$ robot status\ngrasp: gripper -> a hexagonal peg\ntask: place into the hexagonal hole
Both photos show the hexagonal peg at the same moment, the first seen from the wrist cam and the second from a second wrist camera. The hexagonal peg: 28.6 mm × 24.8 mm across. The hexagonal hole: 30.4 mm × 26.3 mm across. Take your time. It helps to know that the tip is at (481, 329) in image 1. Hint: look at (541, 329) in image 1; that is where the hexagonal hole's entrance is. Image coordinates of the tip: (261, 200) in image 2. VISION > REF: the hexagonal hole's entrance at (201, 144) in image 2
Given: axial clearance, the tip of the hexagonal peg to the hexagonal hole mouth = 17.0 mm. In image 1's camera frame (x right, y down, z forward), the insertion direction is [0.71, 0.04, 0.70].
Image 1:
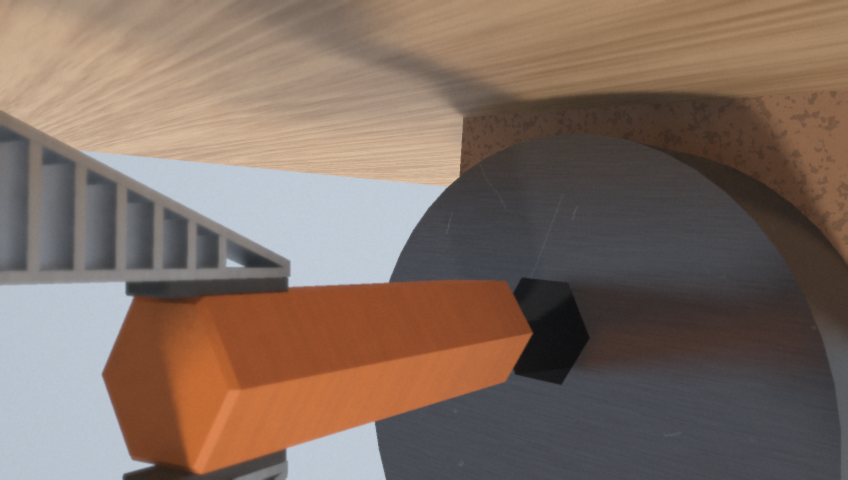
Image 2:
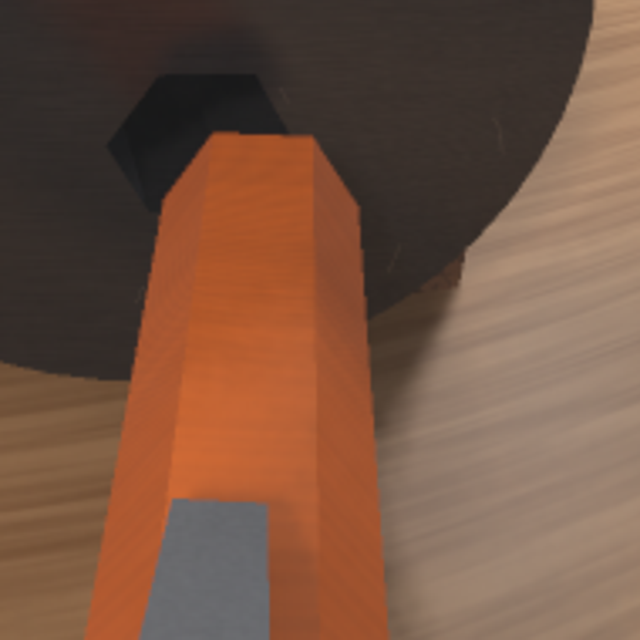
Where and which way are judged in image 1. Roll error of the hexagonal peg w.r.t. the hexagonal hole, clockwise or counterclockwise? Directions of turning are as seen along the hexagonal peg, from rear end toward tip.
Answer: Counterclockwise
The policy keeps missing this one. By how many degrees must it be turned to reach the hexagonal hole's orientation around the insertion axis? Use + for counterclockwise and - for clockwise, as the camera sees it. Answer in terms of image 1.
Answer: -4°
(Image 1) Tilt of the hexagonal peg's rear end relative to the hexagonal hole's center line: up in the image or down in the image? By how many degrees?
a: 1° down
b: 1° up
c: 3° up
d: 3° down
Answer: d
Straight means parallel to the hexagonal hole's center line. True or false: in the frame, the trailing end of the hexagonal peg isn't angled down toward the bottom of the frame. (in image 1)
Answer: False
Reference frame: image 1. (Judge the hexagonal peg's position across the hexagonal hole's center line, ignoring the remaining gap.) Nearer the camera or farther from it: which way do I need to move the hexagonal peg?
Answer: Nearer the camera.
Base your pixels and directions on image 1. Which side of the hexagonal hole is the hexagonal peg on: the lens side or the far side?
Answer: the far side
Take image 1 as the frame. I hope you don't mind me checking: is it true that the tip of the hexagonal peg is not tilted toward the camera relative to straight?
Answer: Yes
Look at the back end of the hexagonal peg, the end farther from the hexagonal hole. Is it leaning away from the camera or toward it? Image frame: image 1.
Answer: Toward it
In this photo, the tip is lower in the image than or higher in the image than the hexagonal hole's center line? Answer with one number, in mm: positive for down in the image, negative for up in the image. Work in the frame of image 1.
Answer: -1.1
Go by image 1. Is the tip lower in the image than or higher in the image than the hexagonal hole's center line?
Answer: Higher
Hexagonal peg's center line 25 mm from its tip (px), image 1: (432, 337)
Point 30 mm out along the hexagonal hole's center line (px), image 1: (463, 335)
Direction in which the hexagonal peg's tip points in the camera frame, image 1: [0.51, 0.02, 0.86]
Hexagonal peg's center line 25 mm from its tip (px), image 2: (255, 296)
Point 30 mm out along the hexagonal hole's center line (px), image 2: (242, 250)
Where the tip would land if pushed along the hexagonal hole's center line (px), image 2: (236, 144)
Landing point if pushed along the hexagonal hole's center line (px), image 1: (523, 326)
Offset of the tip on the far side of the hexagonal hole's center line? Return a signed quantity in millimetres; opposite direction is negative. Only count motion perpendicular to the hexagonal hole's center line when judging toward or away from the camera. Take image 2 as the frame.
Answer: +2.3
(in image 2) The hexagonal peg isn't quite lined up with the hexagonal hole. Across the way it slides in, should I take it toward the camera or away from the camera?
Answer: toward
